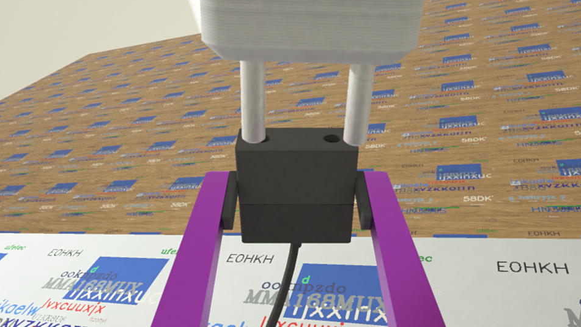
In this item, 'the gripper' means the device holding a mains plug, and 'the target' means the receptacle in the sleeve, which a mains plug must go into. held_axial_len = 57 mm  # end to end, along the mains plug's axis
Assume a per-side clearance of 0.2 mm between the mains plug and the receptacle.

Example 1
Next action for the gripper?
Swing the mains plug's tail end 3° toward the viewer, pivoting on its tip. Shift the mains plug 1.7 mm to the left and 32.1 mm away from the viewer. Then push it straight in.
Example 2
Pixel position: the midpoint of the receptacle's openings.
(296, 138)
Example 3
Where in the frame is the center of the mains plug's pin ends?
(304, 140)
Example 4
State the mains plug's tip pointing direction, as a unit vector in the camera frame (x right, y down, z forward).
[-0.03, 0.88, 0.47]
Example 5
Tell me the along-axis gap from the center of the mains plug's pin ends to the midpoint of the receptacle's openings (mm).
16.2
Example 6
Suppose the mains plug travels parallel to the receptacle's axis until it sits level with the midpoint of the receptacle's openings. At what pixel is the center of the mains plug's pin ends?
(303, 210)
